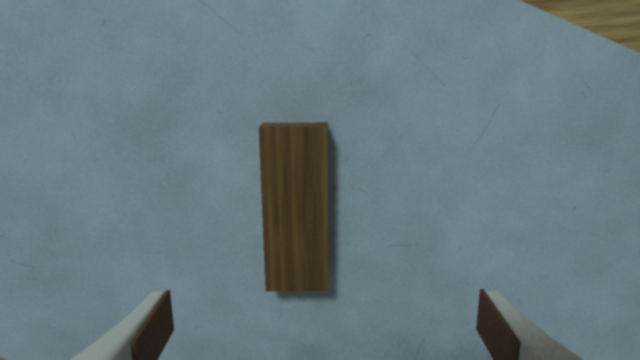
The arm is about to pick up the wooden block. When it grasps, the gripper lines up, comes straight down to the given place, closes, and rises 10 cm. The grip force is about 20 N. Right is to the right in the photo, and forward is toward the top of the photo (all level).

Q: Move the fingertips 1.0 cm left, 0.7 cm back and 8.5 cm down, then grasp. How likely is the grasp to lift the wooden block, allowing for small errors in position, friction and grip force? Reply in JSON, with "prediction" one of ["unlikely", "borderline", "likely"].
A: {"prediction": "likely"}

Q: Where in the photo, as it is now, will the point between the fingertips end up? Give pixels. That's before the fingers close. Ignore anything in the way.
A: (298, 209)
